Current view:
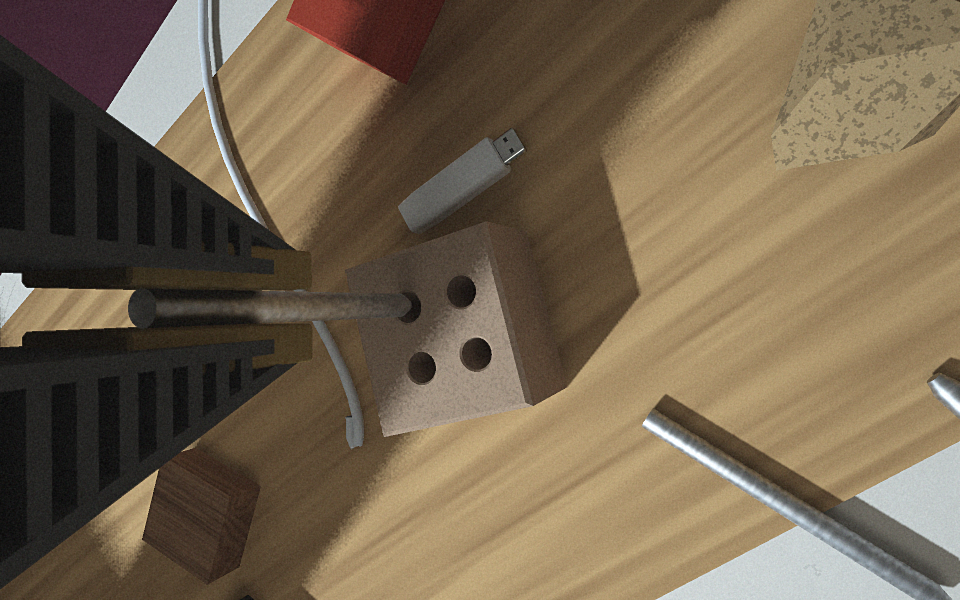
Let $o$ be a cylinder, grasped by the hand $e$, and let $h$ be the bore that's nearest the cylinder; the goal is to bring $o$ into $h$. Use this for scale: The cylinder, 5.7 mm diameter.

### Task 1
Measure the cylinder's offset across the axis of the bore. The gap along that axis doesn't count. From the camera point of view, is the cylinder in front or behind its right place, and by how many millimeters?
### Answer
In front, 1 mm
